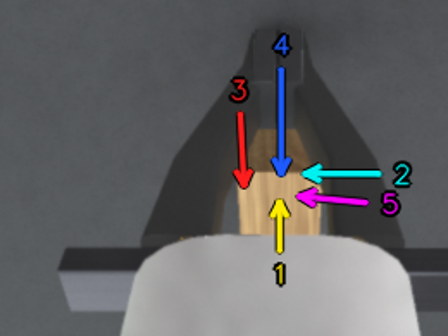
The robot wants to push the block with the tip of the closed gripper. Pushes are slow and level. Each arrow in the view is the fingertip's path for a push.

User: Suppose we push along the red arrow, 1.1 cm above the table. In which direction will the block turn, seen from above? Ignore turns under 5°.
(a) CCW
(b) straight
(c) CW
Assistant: a

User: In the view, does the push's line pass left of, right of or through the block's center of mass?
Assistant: Left of it

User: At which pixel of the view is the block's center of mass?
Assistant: (280, 185)

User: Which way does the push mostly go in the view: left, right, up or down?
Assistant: down
